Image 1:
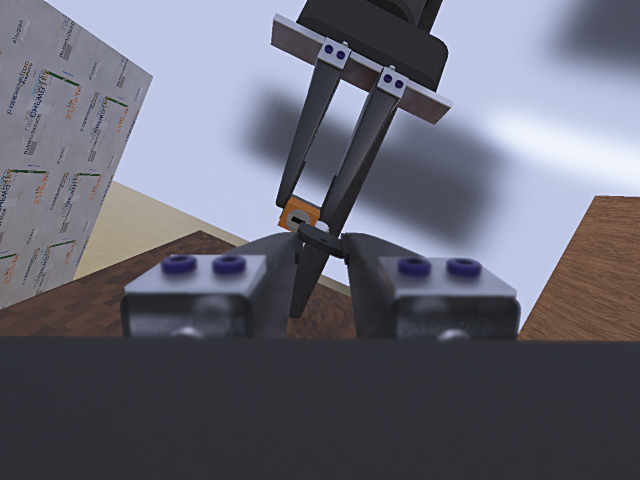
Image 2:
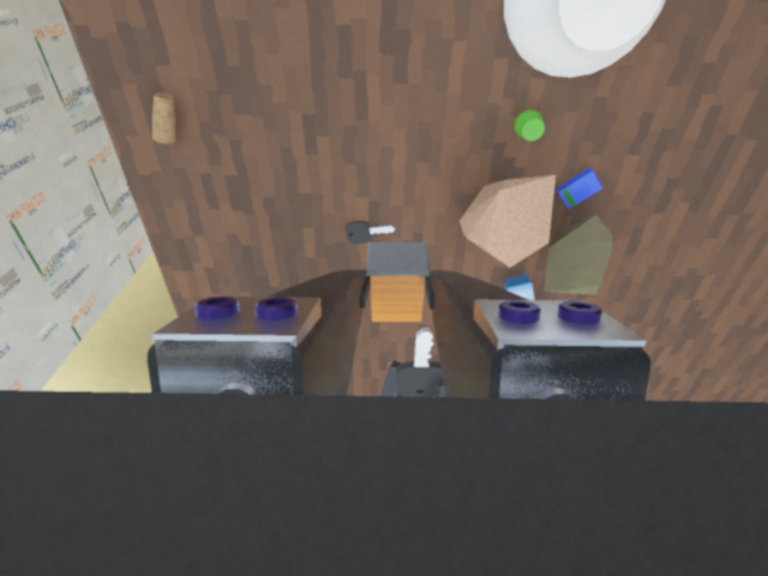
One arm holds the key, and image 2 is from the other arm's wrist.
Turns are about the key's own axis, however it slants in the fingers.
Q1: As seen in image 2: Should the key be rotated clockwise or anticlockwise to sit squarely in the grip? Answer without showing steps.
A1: clockwise

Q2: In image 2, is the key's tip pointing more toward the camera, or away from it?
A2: toward
